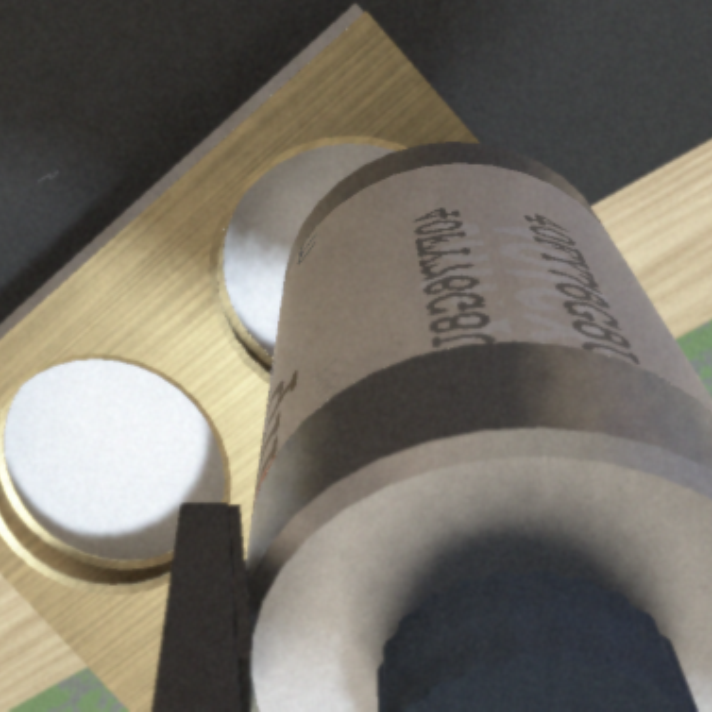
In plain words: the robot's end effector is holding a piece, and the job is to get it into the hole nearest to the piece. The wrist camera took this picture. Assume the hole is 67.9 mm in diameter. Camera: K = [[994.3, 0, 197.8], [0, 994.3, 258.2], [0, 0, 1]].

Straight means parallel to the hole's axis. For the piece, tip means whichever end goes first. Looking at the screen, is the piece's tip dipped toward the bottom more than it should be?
No

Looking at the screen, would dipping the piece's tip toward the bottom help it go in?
Yes

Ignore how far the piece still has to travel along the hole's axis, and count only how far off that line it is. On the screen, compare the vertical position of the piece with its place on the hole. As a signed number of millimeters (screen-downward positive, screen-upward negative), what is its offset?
-9.2 mm

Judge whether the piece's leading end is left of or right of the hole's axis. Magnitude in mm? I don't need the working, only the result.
18.9 mm right

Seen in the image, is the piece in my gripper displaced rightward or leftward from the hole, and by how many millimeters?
Rightward, 18.9 mm
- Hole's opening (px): (347, 276)
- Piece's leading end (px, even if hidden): (444, 292)
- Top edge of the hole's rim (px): (352, 144)
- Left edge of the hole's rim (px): (216, 272)
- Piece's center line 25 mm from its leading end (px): (456, 353)
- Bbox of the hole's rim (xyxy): [216, 144, 484, 402]
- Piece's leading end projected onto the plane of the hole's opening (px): (425, 243)
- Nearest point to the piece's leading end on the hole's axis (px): (348, 332)
